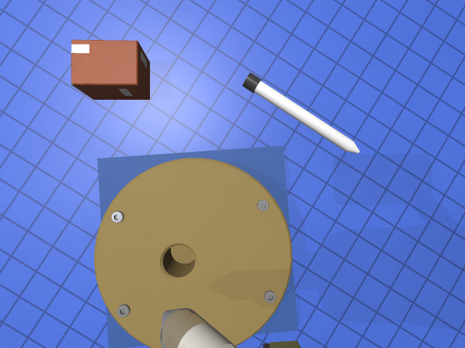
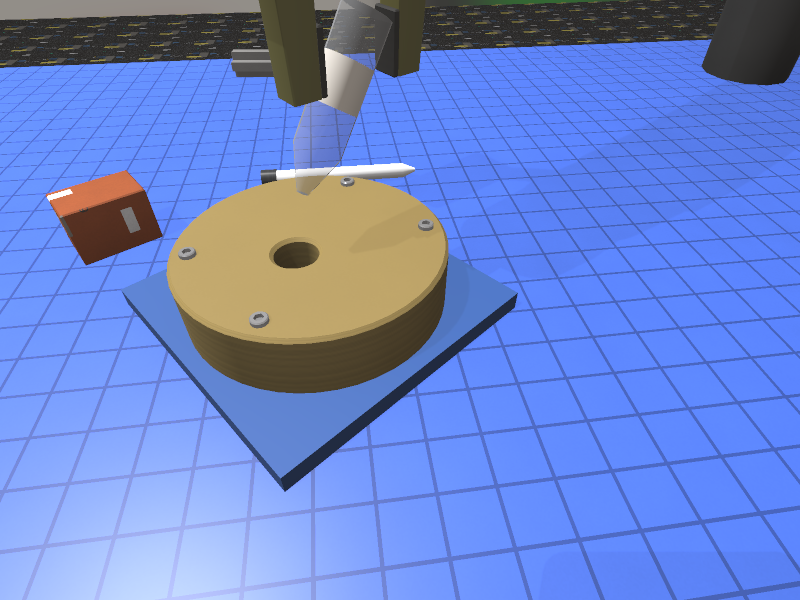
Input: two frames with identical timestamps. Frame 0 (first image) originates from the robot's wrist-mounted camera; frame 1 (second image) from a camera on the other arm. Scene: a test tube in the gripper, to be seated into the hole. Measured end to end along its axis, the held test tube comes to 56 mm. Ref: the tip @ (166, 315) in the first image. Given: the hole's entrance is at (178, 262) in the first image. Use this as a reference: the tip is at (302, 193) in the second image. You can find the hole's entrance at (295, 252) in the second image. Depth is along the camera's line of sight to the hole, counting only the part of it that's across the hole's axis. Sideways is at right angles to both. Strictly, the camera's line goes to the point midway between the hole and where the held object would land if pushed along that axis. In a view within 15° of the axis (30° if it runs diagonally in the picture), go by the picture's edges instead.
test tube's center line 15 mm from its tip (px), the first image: (181, 331)
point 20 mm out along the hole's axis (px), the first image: (172, 275)
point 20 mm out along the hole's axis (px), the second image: (287, 206)
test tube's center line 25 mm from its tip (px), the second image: (329, 117)
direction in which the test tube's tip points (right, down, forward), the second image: [-0.39, 0.87, 0.30]
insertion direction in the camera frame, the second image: [0.00, 0.74, 0.67]
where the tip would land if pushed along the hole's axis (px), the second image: (313, 268)
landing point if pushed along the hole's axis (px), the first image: (178, 285)

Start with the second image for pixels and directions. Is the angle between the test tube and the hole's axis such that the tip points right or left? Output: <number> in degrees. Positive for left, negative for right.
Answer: 27.7

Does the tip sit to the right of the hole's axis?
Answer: yes

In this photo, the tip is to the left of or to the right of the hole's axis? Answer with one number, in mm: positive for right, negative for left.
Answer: 5.5

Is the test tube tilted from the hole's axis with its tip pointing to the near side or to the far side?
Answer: near side

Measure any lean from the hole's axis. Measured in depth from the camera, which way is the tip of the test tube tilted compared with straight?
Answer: Toward the camera

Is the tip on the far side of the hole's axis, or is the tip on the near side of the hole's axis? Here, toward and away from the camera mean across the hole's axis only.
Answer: near side

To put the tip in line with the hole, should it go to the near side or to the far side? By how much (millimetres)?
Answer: far side, 11.4 mm
